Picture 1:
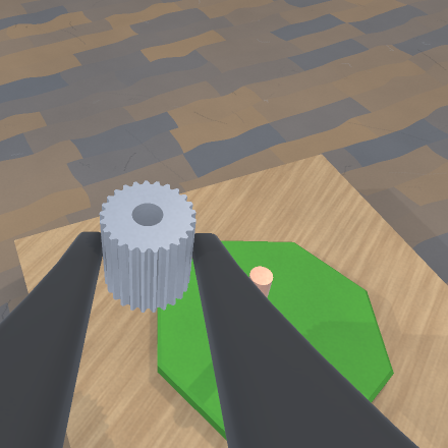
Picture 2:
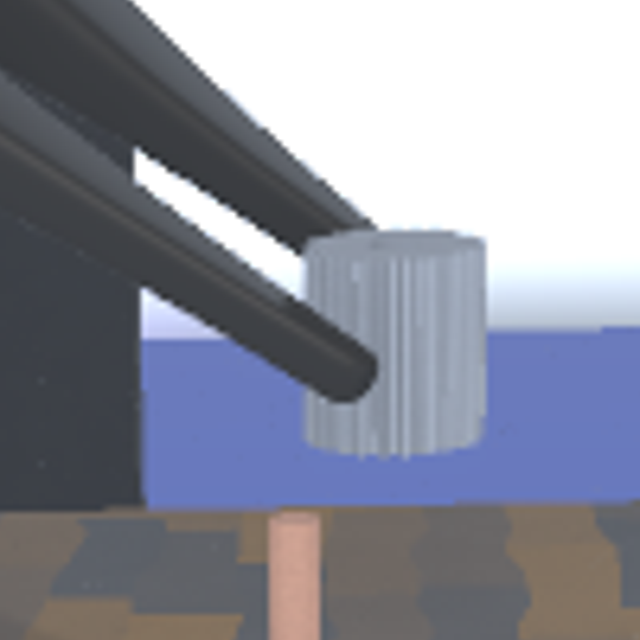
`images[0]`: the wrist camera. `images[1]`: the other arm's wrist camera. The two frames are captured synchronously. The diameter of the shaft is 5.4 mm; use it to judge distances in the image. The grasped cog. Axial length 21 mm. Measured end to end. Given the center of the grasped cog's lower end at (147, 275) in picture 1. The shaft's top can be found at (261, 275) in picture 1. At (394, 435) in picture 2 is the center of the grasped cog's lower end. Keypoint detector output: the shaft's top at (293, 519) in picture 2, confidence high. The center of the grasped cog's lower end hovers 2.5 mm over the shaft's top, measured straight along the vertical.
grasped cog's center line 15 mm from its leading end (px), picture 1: (147, 234)
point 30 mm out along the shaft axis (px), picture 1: (285, 186)
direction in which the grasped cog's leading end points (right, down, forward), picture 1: [0.02, 0.71, 0.71]
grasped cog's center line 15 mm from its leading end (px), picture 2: (394, 301)
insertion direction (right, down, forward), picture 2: [0.06, 0.93, 0.37]
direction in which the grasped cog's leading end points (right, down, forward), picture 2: [0.06, 0.93, 0.37]
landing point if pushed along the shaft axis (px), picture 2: (394, 457)
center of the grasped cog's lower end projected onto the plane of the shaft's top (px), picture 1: (147, 281)
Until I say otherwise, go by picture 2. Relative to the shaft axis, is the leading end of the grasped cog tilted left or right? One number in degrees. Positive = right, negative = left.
0
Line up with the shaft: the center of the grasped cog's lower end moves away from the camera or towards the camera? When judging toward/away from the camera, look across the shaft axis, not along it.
towards
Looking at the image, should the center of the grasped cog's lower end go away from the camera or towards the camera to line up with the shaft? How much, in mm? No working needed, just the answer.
25.2 mm towards
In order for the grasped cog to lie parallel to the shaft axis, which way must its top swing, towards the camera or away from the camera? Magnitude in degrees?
0 degrees
